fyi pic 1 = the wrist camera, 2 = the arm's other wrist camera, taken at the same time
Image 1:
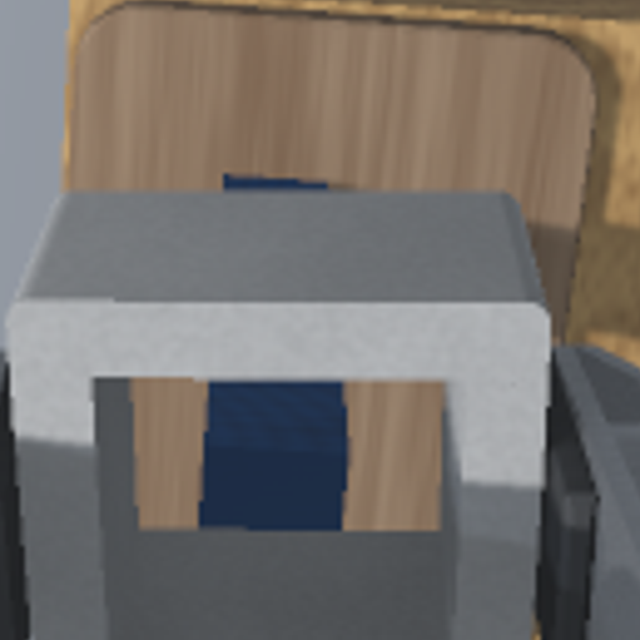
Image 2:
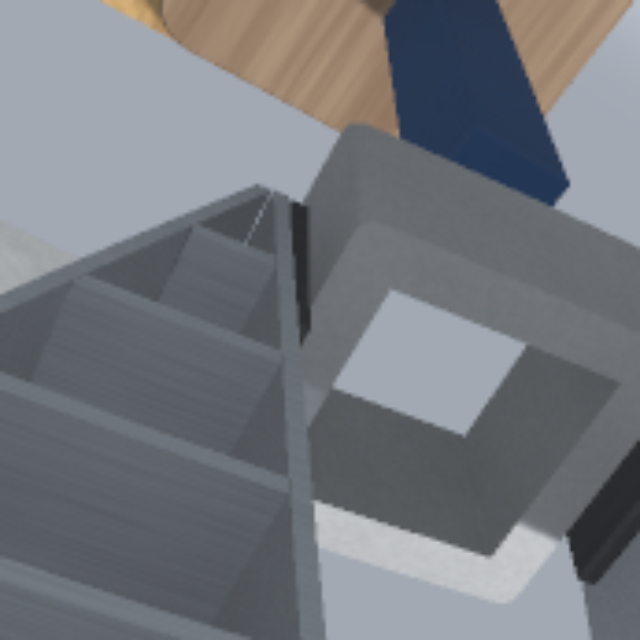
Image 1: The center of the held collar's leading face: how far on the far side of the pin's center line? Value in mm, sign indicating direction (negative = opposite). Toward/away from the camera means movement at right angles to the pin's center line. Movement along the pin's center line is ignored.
-12.7
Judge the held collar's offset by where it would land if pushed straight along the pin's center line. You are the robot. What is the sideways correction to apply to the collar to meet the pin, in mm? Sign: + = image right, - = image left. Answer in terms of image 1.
-1.3 mm
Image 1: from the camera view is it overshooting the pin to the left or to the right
to the right
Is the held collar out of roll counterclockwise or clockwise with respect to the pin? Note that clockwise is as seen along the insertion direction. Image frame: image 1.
Counterclockwise
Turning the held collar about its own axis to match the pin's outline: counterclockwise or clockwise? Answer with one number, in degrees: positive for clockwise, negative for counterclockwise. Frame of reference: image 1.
+5
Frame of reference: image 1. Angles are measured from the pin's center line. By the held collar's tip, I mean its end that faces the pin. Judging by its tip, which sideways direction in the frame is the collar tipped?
Right
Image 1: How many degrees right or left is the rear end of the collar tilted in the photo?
2° left.
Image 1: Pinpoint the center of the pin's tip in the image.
(271, 511)
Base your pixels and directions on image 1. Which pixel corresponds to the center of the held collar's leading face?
(287, 399)
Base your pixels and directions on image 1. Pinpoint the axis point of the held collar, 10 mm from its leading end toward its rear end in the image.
(283, 465)
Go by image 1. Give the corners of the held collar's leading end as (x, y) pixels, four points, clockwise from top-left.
(51, 187), (521, 189), (502, 584), (76, 580)
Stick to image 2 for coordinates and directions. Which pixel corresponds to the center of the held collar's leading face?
(422, 317)
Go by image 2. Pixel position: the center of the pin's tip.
(491, 201)
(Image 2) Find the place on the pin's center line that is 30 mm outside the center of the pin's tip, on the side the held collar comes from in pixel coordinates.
(535, 370)
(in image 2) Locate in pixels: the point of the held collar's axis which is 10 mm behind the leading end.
(433, 374)
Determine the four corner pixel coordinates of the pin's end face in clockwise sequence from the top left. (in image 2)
(476, 129), (570, 185), (504, 269), (411, 218)
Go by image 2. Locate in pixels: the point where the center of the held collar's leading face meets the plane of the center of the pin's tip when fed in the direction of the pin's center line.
(418, 293)
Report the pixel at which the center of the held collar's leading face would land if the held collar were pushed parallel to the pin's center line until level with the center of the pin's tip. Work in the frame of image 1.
(287, 370)
